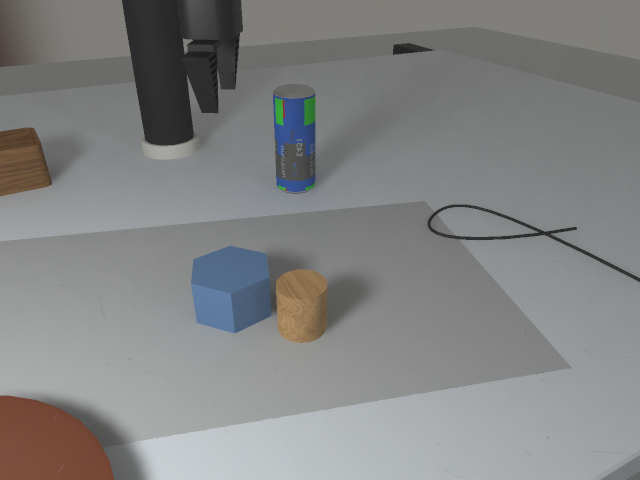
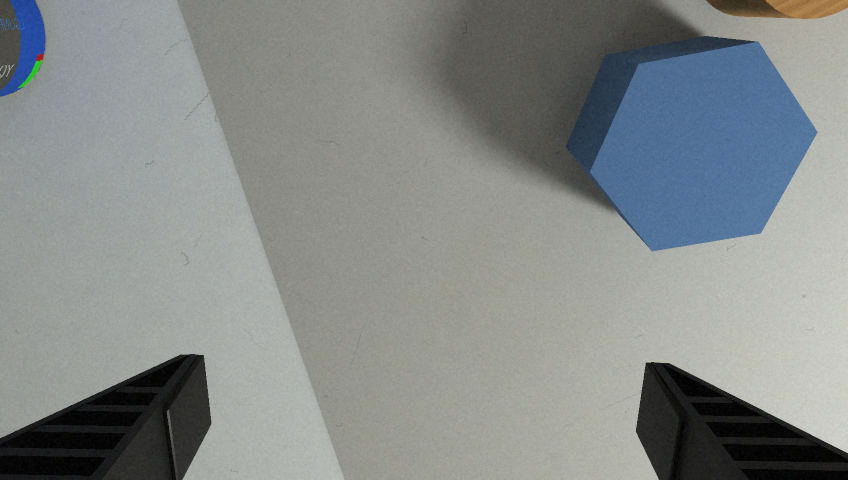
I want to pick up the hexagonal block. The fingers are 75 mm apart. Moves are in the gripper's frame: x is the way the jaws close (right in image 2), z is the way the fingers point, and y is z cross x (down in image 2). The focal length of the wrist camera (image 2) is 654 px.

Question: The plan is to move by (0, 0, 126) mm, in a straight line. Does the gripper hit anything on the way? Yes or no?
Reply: No

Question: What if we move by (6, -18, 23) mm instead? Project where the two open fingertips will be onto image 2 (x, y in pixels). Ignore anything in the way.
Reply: (267, 246) and (648, 252)

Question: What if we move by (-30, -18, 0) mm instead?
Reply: (18, 290) and (474, 298)

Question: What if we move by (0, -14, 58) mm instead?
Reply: (277, 214) and (576, 219)
